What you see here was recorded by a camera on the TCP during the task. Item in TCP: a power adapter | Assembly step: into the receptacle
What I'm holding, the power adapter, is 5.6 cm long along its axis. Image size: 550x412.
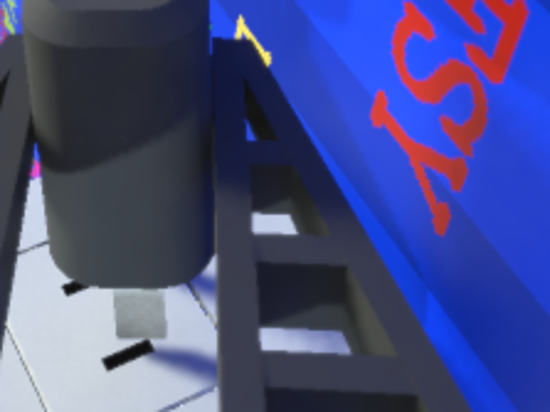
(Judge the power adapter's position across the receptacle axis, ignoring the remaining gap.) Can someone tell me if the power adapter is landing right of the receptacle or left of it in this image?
It's landing right of it.

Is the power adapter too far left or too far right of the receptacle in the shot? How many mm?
Right, 5 mm

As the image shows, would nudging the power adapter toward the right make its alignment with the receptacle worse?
Yes

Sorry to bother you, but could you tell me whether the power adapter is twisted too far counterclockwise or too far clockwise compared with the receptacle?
Clockwise

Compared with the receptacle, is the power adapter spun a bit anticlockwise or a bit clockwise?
clockwise

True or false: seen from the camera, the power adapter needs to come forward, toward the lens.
True

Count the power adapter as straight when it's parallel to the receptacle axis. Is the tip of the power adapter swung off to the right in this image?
Yes.

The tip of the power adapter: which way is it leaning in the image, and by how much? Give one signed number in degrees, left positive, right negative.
-2°
